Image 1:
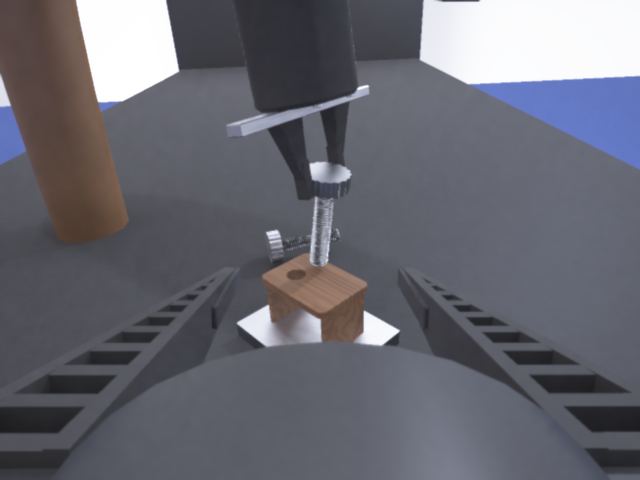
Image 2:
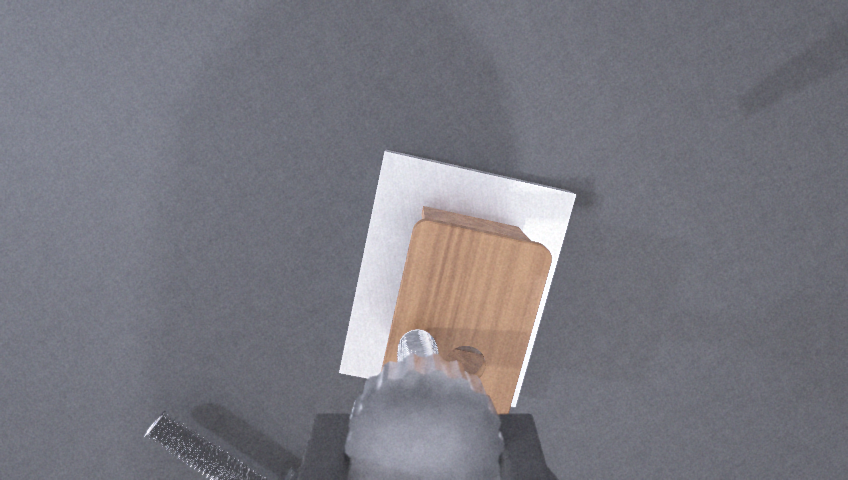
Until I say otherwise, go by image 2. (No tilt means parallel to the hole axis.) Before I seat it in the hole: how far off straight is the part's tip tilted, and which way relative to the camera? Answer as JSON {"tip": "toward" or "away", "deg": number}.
{"tip": "away", "deg": 9}
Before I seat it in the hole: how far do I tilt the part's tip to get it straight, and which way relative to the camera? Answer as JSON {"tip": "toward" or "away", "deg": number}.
{"tip": "toward", "deg": 9}
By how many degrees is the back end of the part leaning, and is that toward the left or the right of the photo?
2°, toward the right.
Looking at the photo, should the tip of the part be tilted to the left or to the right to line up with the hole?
To the right.
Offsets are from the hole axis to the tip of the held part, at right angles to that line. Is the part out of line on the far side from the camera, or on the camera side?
On the camera side, 9.8 mm.
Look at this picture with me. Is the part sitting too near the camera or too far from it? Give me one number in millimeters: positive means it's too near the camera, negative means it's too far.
+9.8 mm
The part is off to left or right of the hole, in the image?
Left
